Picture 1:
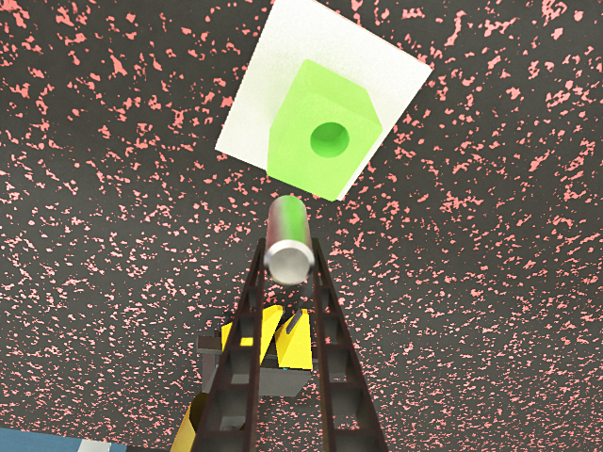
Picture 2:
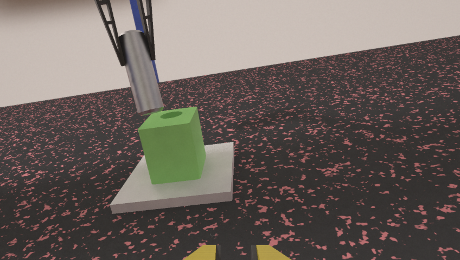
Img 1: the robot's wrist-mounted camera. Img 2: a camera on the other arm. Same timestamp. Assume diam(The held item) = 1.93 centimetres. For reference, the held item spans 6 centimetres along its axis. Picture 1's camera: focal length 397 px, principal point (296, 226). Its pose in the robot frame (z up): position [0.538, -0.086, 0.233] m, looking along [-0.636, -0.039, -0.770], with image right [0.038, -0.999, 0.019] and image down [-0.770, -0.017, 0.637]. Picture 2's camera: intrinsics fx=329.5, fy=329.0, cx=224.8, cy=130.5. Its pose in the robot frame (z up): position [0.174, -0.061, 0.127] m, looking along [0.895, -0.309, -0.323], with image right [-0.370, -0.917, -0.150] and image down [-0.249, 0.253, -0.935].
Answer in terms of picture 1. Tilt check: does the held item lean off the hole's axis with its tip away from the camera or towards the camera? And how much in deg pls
Away, 17.5°
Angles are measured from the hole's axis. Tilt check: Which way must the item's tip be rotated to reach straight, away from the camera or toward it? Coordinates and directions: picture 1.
The tip must be rotated 17.5° toward the camera.
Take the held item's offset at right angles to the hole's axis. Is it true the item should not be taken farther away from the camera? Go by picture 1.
Yes
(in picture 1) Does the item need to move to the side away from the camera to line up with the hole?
No
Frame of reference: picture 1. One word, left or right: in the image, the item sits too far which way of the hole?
left
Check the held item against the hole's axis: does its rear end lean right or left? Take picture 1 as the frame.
Right
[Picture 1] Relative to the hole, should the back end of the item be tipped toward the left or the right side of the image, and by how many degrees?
Toward the left side, 2.2 degrees
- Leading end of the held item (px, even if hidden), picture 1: (287, 211)
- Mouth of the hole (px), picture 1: (329, 140)
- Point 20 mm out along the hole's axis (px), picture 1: (333, 161)
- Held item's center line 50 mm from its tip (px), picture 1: (288, 254)
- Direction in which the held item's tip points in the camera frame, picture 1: [-0.03, -0.37, 0.93]
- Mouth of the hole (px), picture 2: (171, 114)
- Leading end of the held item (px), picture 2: (151, 113)
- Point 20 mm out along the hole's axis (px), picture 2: (166, 92)
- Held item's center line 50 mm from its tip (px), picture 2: (133, 46)
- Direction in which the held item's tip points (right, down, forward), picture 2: [0.25, 0.97, 0.04]
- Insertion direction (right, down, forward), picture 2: [0.15, 0.93, 0.32]
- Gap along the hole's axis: 13.7 mm
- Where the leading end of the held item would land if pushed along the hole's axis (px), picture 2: (155, 130)
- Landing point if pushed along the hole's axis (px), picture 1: (287, 196)
